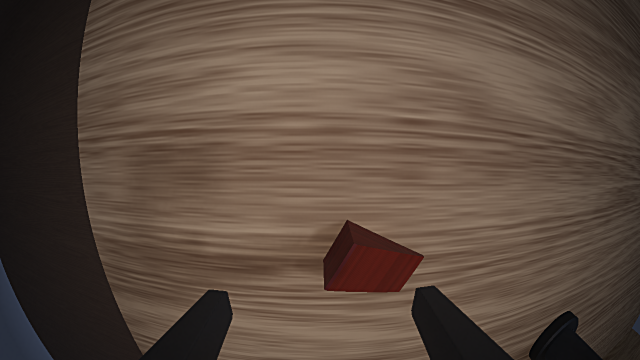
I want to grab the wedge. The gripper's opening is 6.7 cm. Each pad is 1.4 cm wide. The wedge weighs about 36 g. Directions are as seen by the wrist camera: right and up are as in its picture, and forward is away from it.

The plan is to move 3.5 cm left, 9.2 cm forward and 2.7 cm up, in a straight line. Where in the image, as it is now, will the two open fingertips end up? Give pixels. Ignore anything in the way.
(226, 204) and (319, 203)

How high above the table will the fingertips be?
-1.7 cm

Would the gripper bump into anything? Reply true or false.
true

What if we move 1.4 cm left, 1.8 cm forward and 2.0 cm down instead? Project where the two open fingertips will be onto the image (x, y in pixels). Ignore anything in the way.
(220, 318) and (366, 322)

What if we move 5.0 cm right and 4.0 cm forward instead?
(354, 269) and (469, 257)
